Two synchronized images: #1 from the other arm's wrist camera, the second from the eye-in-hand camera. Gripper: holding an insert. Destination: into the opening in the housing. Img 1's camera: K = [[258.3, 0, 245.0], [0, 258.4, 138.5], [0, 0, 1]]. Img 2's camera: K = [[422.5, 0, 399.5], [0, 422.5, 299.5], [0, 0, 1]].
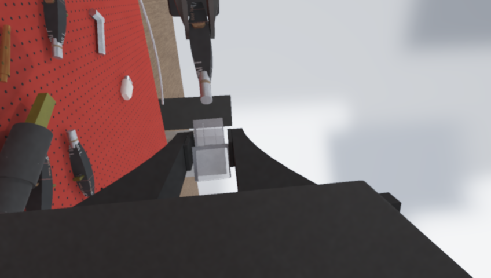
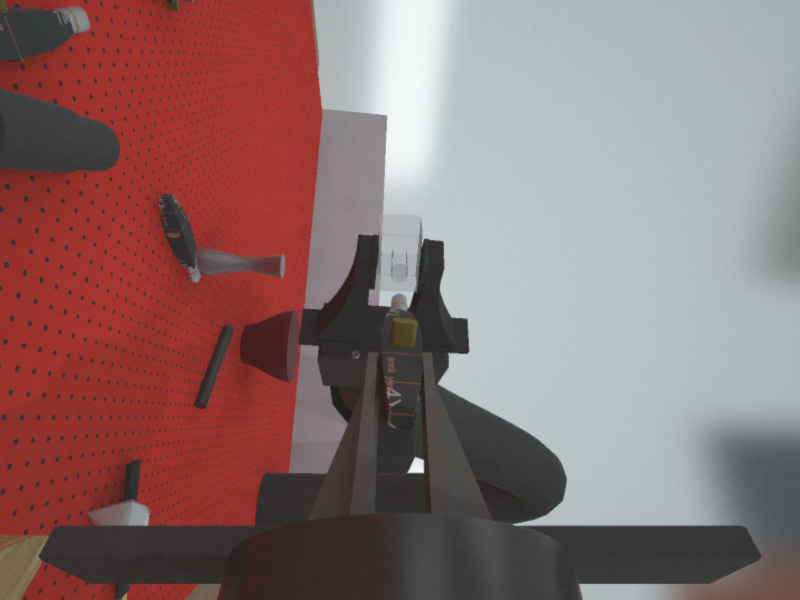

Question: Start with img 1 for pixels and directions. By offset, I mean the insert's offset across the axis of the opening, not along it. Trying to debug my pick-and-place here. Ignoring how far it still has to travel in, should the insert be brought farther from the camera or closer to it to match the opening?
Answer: Farther

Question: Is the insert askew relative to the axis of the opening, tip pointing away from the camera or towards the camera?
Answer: towards

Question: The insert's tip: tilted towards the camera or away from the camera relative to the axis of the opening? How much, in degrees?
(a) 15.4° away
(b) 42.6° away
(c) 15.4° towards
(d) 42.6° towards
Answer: c
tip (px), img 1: (206, 100)
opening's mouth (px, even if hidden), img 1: (208, 122)
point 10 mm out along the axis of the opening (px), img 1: (206, 105)
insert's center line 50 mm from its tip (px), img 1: (199, 30)
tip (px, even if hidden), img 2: (398, 303)
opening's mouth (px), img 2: (399, 273)
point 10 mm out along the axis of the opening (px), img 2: (399, 287)
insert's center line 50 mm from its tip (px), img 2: (400, 371)
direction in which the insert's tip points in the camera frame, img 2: [-0.01, -0.37, 0.93]
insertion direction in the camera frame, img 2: [0.00, -0.61, 0.80]
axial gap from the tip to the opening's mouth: 10.8 mm
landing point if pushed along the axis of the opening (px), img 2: (398, 287)
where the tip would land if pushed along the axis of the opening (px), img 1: (208, 119)

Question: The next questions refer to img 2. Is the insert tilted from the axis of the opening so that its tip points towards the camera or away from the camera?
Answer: away

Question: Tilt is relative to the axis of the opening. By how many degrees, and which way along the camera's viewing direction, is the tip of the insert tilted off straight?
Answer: 15.4° away from the camera
